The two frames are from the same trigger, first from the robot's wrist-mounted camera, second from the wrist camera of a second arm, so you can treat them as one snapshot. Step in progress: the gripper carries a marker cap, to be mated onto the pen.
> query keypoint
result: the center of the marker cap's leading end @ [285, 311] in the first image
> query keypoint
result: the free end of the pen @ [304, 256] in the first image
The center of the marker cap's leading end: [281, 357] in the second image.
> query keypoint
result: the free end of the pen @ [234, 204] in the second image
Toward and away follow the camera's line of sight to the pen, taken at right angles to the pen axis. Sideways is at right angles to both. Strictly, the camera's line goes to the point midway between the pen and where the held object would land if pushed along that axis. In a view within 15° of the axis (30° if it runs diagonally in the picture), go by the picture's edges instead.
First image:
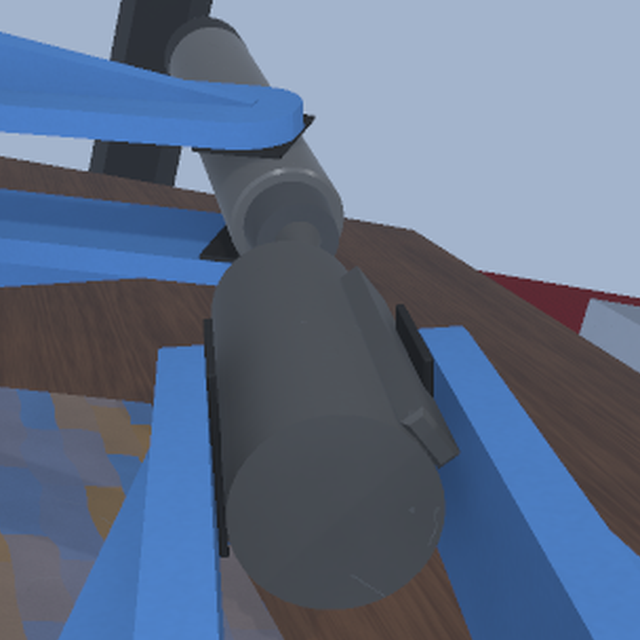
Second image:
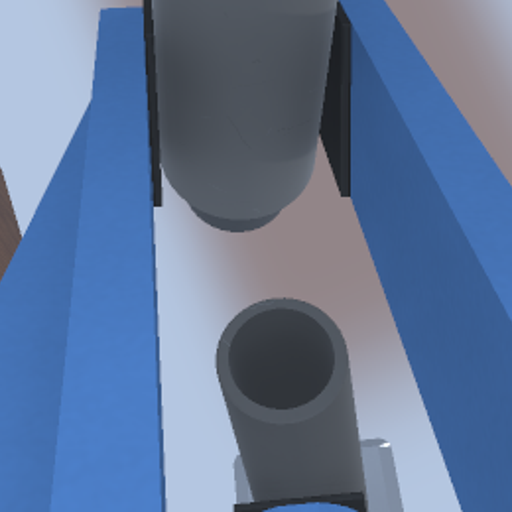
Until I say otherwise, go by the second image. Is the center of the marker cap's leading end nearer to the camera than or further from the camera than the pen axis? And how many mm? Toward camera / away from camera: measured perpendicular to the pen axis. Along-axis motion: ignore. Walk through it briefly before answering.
The second image: leading end at [281, 357], pen at [234, 204]
The first image: leading end at [285, 311], pen at [304, 256]
Let g be the gap along the axis, d the offset away from the second image's camera, and s the offset to the right in the second image
s ≈ 8.3 mm
In the second image it looks 21.5 mm out along the axis: 0.49 g - 0.87 d + 0.05 s = 21.5
In the first image it looks 5.4 mm out along the axis: 0.47 g + 0.19 d - 0.86 s = 5.4
Solving: g = 29.7 mm, d = -7.5 mm
=> 7.5 mm nearer
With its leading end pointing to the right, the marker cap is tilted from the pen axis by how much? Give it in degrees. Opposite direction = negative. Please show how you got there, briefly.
Leading end at [281, 357]
30 mm back along its center line: [300, 447]
If it were straight, that would be at [271, 429]
The difference has a component of 29.4 px to the right
At about 6.05 px/mm, that's 29.4 / 6.05 = 4.9 mm
Its tail end leans asin(4.9 / 30) = 9° that way, so its leading end points to the left
=> -9
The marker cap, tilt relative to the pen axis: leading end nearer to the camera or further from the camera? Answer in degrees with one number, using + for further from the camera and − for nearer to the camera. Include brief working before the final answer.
Leading end at [281, 357]
30 mm back along its center line: [300, 447]
If it were straight, that would be at [271, 429]
The difference has a component of 14.6 px nearer to the camera
At about 6.18 px/mm, that's 14.6 / 6.18 = 2.4 mm
Its tail end leans asin(2.4 / 30) = 5° that way, so its leading end points further from the camera
=> 5
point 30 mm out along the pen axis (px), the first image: [350, 348]
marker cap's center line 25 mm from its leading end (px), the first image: [303, 385]
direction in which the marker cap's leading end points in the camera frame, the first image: [-0.02, -0.32, 0.95]
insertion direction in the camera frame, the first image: [-0.13, -0.44, 0.89]
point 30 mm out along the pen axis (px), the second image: [230, 303]
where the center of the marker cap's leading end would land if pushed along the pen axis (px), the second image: [292, 263]
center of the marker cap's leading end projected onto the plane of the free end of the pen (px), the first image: [247, 223]
